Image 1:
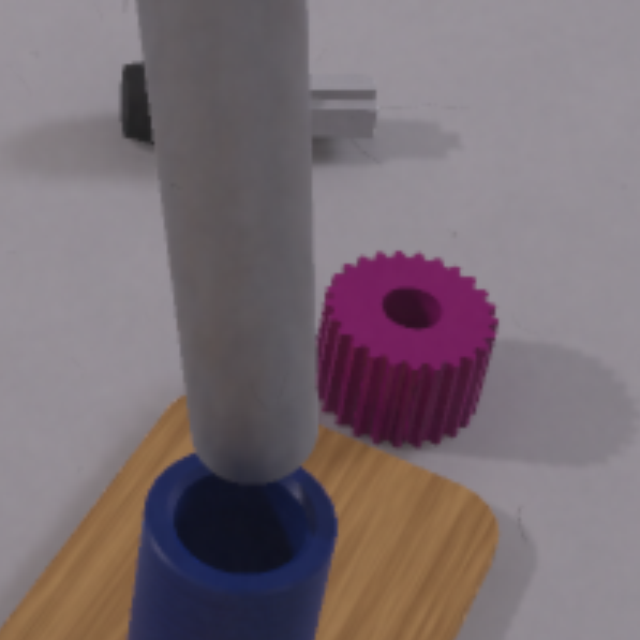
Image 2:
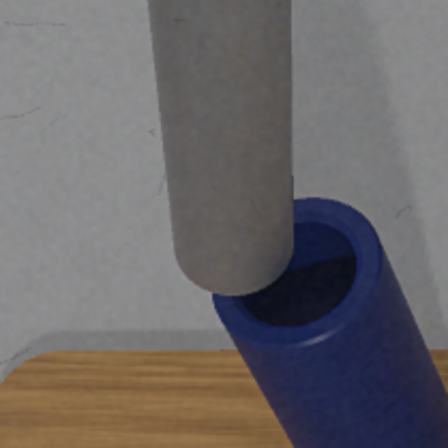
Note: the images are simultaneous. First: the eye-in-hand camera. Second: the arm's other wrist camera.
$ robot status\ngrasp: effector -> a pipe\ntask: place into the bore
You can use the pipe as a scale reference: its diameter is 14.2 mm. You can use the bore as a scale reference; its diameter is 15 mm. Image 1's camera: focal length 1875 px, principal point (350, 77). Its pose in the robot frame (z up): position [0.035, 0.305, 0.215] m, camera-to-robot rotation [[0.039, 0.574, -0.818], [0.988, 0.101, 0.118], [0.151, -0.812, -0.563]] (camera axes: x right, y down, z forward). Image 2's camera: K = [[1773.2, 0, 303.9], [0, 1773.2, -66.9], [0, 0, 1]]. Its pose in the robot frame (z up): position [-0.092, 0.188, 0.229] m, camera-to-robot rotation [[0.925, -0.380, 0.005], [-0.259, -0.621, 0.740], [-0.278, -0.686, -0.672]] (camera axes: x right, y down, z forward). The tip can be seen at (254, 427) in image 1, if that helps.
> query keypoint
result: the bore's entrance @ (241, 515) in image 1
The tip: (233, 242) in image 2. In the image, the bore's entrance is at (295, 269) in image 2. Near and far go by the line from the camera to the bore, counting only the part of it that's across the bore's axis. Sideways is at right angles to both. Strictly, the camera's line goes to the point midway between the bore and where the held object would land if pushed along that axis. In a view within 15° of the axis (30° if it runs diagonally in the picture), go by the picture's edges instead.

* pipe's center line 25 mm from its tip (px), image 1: (244, 299)
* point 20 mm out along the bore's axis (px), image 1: (264, 385)
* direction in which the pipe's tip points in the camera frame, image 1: [0.00, 0.65, 0.76]
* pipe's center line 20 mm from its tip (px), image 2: (228, 147)
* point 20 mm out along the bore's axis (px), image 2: (245, 170)
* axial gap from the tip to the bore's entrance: 8.6 mm
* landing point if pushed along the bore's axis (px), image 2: (255, 282)
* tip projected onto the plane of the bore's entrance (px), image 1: (245, 481)
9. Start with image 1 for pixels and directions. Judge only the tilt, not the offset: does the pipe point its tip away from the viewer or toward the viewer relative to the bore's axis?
away
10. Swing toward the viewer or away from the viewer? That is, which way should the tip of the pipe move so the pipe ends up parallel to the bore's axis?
toward
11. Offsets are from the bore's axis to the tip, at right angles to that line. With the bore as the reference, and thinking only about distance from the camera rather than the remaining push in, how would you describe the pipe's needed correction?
Closer to the camera
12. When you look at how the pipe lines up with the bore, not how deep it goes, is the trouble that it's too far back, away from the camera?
Yes
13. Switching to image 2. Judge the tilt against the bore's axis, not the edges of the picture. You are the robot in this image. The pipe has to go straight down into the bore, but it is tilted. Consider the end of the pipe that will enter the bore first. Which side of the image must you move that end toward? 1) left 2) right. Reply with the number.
2
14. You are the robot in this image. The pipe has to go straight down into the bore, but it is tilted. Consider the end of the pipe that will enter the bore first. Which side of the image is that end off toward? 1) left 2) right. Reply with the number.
1
